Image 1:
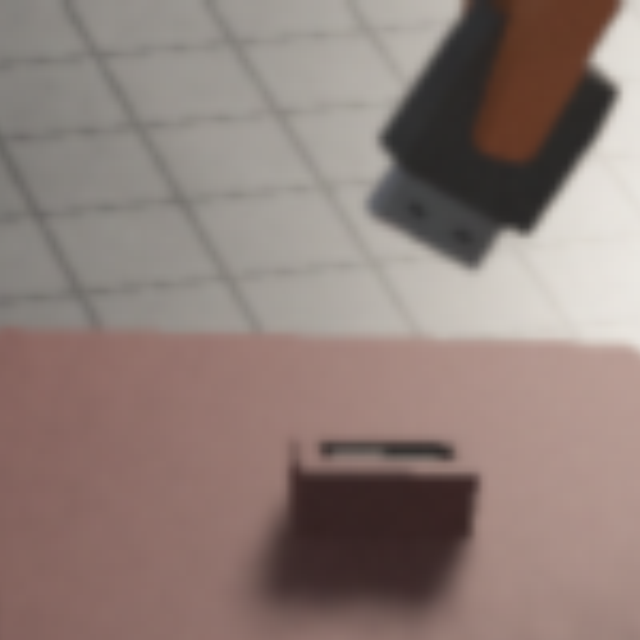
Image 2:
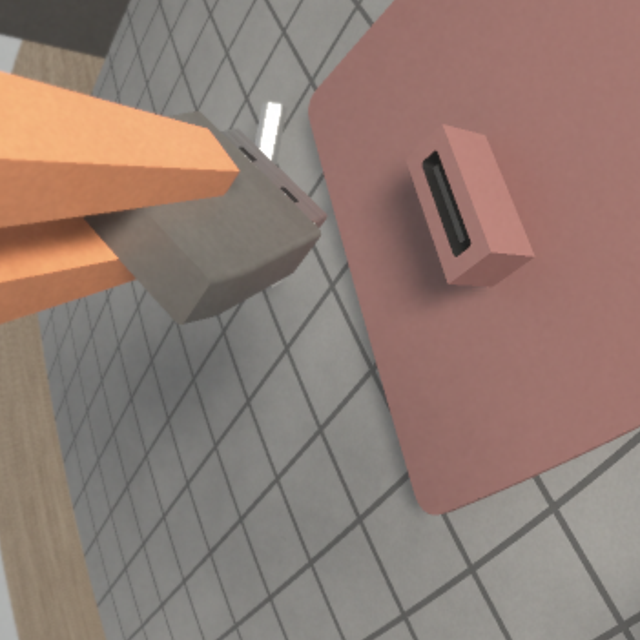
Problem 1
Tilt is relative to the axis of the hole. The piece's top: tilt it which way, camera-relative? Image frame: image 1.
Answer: Toward the camera.

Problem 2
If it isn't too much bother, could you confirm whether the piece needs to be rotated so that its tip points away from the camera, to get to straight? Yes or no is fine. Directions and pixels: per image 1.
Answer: Yes

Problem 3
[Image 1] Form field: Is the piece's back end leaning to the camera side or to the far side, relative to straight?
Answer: The back end leans 17° to the far side.

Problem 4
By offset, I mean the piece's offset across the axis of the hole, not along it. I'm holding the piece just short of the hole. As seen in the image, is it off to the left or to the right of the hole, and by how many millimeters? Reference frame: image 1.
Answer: To the right, 1 mm

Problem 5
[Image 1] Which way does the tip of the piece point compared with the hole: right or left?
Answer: Left
